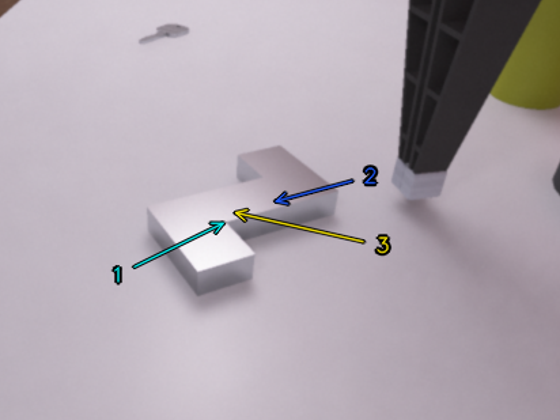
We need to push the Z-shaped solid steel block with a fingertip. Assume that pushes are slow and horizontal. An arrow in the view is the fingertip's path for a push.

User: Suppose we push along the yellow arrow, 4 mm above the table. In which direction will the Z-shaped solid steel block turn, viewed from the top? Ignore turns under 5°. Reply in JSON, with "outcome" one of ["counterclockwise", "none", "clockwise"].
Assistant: {"outcome": "counterclockwise"}
